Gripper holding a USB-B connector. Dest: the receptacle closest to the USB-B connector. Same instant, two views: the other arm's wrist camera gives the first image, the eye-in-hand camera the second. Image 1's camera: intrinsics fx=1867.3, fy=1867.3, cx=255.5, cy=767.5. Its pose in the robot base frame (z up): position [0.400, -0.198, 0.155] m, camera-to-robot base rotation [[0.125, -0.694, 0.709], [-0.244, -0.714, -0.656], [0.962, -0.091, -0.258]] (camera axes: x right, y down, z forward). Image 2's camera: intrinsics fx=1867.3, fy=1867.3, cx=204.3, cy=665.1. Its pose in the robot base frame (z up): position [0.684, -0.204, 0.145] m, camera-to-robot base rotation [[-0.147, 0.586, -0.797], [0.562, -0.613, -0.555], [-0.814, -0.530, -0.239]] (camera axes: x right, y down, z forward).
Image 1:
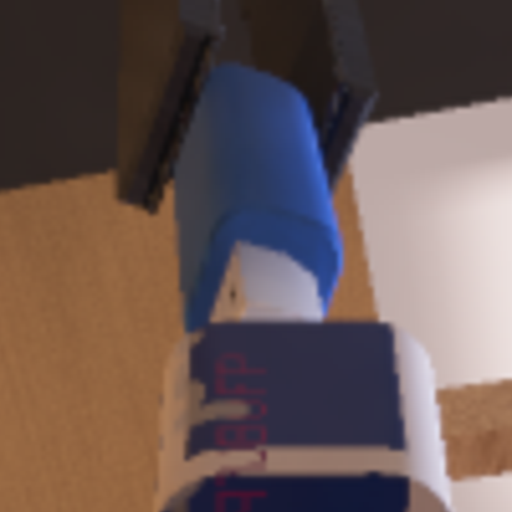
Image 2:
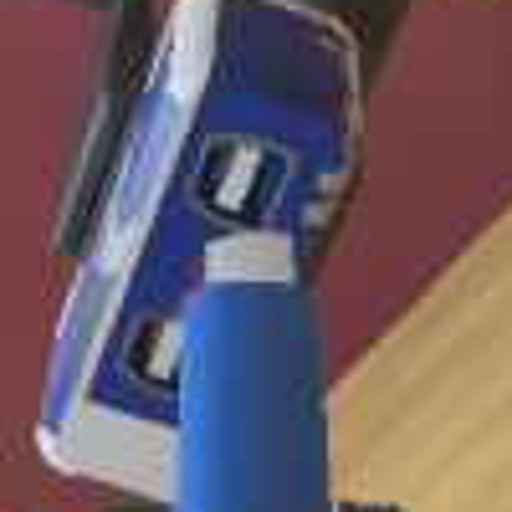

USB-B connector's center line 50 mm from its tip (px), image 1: (238, 138)
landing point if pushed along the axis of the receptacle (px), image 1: (275, 448)
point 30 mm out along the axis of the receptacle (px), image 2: (230, 347)
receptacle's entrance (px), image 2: (238, 182)
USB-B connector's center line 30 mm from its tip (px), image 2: (251, 488)
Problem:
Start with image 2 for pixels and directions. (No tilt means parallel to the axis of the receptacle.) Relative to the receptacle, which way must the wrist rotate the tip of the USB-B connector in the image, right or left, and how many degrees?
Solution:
Right, 2 degrees
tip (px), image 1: (273, 356)
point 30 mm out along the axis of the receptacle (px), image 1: (291, 243)
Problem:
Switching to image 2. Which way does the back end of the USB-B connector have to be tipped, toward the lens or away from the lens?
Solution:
Toward the lens
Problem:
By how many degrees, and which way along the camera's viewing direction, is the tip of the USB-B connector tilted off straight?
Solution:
5° toward the camera
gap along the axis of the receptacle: 13.4 mm
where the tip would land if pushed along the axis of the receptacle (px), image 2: (250, 200)
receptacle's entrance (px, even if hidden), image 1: (299, 432)
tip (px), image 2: (248, 270)
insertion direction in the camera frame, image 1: [0.01, 0.68, -0.74]
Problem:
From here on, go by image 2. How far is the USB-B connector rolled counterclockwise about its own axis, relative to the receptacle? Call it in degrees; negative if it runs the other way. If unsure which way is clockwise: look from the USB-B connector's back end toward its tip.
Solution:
18
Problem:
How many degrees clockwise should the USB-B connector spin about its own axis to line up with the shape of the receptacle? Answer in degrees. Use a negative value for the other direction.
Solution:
18
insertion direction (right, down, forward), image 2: [0.04, -0.65, 0.76]
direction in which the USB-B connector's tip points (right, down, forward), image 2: [0.01, -0.72, 0.69]
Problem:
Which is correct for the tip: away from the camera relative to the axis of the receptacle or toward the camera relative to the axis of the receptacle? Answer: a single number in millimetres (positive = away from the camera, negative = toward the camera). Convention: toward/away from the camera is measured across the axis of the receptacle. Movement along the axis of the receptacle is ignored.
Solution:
1.9
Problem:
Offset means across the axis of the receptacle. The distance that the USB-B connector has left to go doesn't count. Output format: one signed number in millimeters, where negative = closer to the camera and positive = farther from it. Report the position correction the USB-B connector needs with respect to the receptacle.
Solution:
-1.9
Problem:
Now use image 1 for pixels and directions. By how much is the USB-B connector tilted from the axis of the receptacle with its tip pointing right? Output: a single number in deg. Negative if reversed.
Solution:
3
